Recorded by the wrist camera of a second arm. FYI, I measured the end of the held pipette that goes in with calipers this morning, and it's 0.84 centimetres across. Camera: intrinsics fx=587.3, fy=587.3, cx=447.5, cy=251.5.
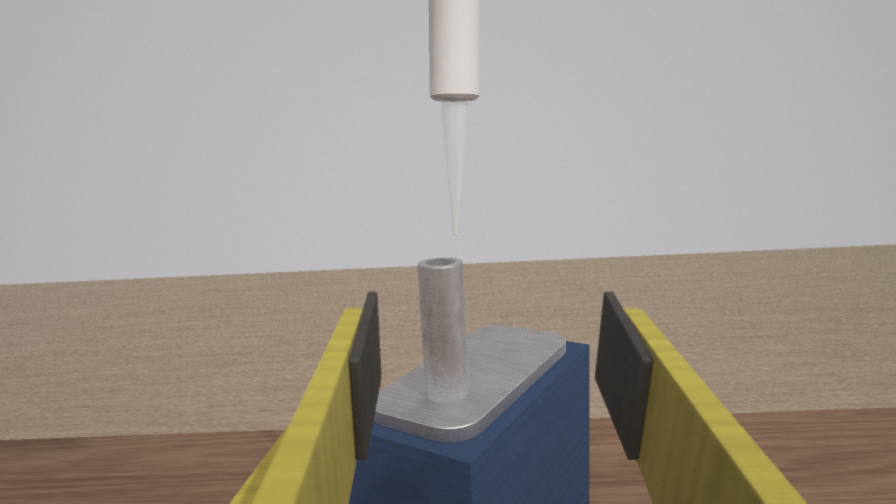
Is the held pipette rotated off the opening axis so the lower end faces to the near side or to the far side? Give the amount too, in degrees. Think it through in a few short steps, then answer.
If it were straight, the held pipette would be seen about 80° from end-on
It's seen about 83° from end-on
Its upper end leans 83 - 80 = 3° to the far side, so its lower end points to the near side
Final answer: 3° to the near side
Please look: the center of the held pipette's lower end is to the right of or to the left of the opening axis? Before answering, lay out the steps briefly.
Lower end at [455, 235], opening at [440, 262]
Gap along the axis ≈ 7.5 mm
Pushed straight in, it lands at [456, 259]
Its miss has a component of 16.8 px right
Scale that way ≈ 3.24 px/mm
Offset = 16.8 / 3.24 = 5.2 mm
Final answer: Right
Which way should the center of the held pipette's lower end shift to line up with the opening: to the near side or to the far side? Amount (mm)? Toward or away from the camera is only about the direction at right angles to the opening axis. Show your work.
Lower end at [455, 235], opening at [440, 262]
Gap along the axis ≈ 7.5 mm
Pushed straight in, it lands at [456, 259]
Its miss has a component of 2.0 px to the far side
Scale that way ≈ 0.71 px/mm
Offset = 2.0 / 0.71 = 2.8 mm
Final answer: 2.8 mm to the near side
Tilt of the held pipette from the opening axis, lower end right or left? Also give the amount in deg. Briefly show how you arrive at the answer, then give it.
Lower end at [455, 235]
50 mm back along its center line: [454, 67]
If it were straight, that would be at [447, 66]
The difference has a component of 7.6 px right
At about 3.42 px/mm, that's 7.6 / 3.42 = 2.2 mm
Its upper end leans asin(2.2 / 50) = 3° that way, so its lower end points left
Final answer: 3° left
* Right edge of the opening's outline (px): [455, 261]
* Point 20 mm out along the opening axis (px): [436, 196]
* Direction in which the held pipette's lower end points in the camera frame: [0.01, 0.99, 0.15]
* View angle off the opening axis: 77°
